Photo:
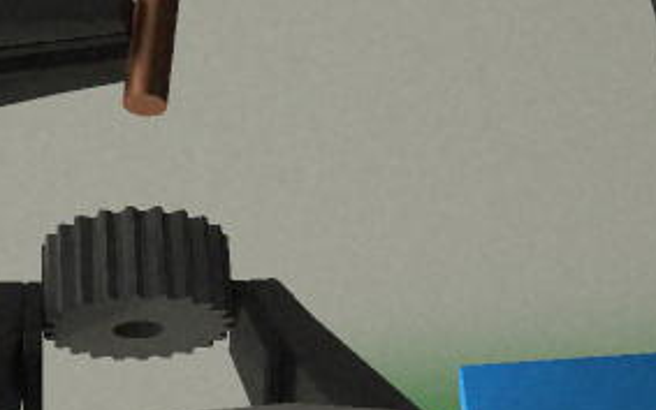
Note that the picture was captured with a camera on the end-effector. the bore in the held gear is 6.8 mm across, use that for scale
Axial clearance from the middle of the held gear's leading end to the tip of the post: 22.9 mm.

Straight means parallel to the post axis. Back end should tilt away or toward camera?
away
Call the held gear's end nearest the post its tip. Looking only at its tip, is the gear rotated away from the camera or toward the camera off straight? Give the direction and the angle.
Away from the camera, 1.8°
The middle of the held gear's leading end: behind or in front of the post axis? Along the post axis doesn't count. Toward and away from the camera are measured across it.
In front
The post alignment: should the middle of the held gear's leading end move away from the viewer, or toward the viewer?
Away
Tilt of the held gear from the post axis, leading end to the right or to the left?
Left
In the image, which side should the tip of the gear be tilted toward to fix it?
Right
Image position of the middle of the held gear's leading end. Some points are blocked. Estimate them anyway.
(134, 246)
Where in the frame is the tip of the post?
(144, 105)
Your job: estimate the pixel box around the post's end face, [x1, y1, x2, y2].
[122, 93, 167, 116]
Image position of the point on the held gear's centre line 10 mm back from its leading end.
(137, 315)
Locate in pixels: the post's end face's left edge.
(122, 102)
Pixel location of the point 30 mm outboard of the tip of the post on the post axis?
(120, 298)
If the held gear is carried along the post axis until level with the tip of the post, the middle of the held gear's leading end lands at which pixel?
(152, 100)
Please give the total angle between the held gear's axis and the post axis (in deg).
8.8 degrees
